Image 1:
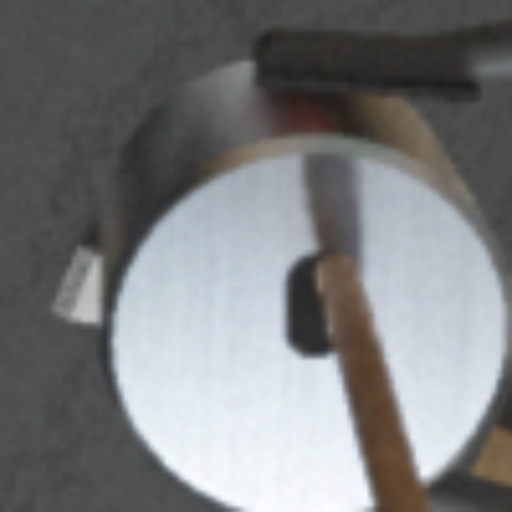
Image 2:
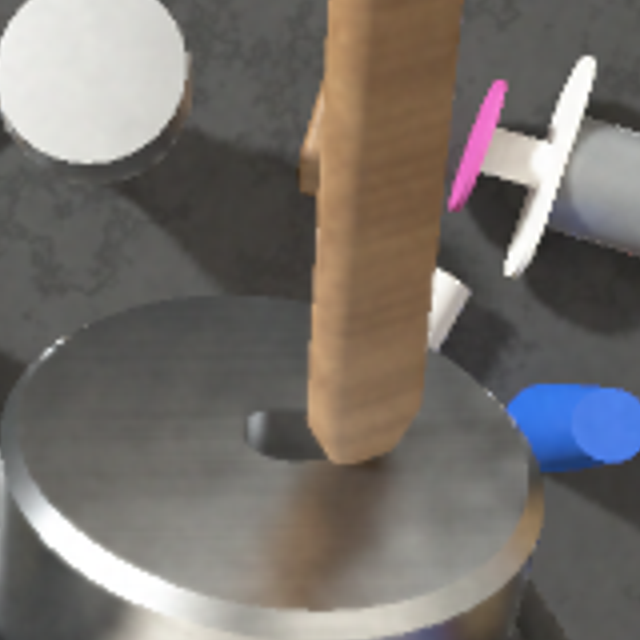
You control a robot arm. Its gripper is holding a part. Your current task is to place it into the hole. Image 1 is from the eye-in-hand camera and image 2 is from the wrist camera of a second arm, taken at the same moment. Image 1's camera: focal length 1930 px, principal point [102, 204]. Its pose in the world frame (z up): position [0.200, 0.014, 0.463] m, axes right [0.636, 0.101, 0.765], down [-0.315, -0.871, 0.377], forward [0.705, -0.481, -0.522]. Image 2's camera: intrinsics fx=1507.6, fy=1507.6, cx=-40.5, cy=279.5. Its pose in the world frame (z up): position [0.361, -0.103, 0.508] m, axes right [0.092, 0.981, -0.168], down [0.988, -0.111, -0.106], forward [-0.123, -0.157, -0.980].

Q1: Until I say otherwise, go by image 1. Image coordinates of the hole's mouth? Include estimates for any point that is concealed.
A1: [316, 306]

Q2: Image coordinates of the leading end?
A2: [340, 279]

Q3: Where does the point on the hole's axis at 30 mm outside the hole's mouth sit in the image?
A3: [350, 421]

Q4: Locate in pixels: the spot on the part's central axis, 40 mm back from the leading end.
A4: [392, 472]

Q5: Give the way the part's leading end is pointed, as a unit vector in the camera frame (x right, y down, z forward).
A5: [0.00, -0.40, 0.92]

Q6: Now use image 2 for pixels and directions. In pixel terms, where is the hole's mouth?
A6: [315, 434]

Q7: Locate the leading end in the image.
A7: [361, 448]

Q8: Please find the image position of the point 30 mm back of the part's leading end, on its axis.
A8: [386, 132]

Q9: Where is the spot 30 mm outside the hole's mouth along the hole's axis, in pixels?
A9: [368, 121]

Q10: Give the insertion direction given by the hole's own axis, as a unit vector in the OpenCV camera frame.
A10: [0.00, 0.84, 0.54]

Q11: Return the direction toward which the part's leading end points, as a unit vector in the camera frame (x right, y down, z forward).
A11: [0.08, 0.84, 0.54]

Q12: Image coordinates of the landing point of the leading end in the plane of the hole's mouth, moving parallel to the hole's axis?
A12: [360, 452]

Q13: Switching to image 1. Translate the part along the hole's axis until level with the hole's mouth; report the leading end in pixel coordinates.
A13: [339, 278]

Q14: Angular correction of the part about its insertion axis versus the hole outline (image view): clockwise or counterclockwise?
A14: clockwise

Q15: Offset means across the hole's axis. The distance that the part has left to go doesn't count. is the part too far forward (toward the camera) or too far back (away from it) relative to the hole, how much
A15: too far forward, 2 mm

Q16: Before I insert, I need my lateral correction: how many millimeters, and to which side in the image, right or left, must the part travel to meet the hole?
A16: 3 mm, left

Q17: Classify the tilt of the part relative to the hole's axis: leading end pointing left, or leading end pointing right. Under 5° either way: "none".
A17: none

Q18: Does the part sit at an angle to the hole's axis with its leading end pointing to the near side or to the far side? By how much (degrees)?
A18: near side, 5°

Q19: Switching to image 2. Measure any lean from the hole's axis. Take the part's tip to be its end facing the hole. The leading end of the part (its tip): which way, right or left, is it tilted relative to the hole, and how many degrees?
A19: Right, 5°

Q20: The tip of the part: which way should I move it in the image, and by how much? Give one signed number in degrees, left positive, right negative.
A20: 5°
